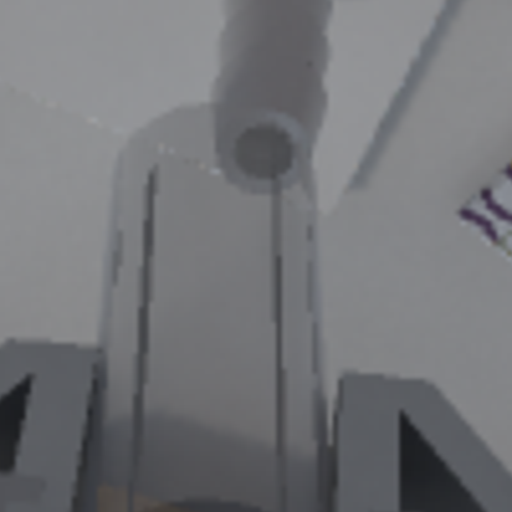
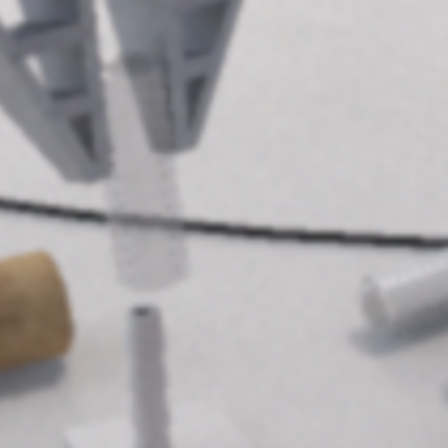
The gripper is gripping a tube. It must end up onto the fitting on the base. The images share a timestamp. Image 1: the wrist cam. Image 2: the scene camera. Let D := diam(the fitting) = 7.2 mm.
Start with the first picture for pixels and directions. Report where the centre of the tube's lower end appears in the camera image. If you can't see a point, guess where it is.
(212, 191)

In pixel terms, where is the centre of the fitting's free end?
(263, 152)

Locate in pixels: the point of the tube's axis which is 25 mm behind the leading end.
(207, 454)

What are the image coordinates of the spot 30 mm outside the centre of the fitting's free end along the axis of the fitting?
(237, 431)

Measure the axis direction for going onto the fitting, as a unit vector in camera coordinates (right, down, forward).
[0.10, -0.58, 0.81]

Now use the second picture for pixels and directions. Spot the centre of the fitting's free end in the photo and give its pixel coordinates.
(143, 311)

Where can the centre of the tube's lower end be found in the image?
(154, 276)

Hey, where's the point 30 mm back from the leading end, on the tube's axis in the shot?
(128, 103)

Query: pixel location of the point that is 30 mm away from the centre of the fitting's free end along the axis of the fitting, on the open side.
(131, 139)

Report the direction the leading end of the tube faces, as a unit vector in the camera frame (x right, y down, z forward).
[0.11, 0.84, 0.53]

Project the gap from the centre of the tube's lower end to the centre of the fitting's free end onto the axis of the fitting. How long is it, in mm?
5.4 mm

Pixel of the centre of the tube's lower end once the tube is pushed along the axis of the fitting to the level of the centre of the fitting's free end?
(156, 306)

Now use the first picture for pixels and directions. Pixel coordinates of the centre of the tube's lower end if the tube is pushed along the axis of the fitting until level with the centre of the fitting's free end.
(218, 149)

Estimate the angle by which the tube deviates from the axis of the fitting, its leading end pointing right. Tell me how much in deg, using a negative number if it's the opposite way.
-3

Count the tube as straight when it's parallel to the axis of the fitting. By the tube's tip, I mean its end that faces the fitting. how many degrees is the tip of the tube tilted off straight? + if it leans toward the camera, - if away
+3°

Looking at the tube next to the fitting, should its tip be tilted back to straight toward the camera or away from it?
Its tip should be tilted back away from the camera.

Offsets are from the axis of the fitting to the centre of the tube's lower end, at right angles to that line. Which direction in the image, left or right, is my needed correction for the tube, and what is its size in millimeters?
Right, 2.7 mm

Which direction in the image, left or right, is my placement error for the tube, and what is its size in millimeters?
Left, 2.7 mm

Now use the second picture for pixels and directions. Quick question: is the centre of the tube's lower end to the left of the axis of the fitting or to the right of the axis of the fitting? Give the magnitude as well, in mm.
right, 2.2 mm

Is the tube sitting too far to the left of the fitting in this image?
No
